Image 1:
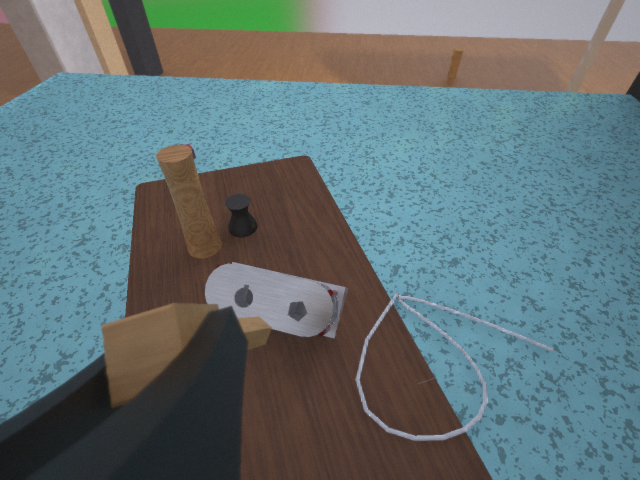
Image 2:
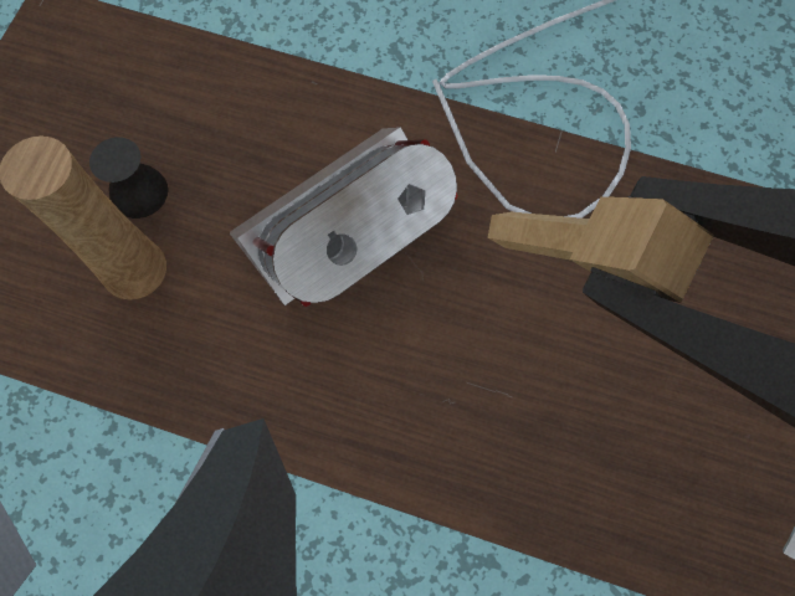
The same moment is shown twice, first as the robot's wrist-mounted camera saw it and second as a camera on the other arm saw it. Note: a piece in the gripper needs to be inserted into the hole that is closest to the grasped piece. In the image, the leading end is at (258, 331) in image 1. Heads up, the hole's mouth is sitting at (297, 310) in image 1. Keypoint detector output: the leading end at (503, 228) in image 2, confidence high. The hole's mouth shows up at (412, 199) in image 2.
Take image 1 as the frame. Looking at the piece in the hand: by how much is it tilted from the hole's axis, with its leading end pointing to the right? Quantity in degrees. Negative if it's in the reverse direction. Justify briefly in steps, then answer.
Leading end at (258, 331)
50 mm back along its center line: (214, 340)
If it were straight, that would be at (212, 344)
The difference has a component of 2.0 px to the right
At about 2.58 px/mm, that's 2.0 / 2.58 = 0.8 mm
Its rear end leans asin(0.8 / 50) = 1° that way, so its leading end points to the left
Answer: -1
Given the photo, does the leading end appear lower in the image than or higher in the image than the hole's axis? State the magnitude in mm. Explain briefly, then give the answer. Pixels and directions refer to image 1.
Leading end at (258, 331), hole at (297, 310)
Gap along the axis ≈ 79.9 mm
Pushed straight in, it lands at (294, 320)
Its miss has a component of 9.9 px toward the bottom of the picture
Scale that way ≈ 1.4 px/mm
Offset = 9.9 / 1.4 = 7.1 mm
Answer: 7.1 mm lower
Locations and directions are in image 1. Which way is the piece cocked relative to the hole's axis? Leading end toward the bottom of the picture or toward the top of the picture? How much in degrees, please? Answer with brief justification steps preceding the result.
Leading end at (258, 331)
50 mm back along its center line: (214, 340)
If it were straight, that would be at (212, 344)
The difference has a component of 4.6 px toward the top of the picture
At about 2.85 px/mm, that's 4.6 / 2.85 = 1.6 mm
Its rear end leans asin(1.6 / 50) = 2° that way, so its leading end points toward the bottom of the picture
Answer: 2 degrees down
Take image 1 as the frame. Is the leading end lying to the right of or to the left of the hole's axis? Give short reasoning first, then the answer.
Leading end at (258, 331), hole at (297, 310)
Gap along the axis ≈ 79.9 mm
Pushed straight in, it lands at (294, 320)
Its miss has a component of 2.2 px to the left
Scale that way ≈ 1.34 px/mm
Offset = 2.2 / 1.34 = 1.6 mm
Answer: left
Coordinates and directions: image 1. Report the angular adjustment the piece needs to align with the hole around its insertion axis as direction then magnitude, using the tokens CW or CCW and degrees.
CW 29
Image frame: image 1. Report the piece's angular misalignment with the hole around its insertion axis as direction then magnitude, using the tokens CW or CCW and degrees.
CCW 29
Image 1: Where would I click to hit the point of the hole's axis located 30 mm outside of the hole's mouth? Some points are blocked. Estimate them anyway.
(286, 312)
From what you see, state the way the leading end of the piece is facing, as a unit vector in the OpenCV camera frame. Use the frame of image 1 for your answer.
[0.15, 0.19, 0.97]
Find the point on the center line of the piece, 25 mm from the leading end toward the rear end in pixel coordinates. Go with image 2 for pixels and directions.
(538, 233)
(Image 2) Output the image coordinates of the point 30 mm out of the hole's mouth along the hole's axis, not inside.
(439, 203)
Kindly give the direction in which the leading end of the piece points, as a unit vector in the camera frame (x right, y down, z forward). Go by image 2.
[-0.36, -0.16, 0.92]
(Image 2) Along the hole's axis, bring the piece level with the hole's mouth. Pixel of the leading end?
(419, 212)
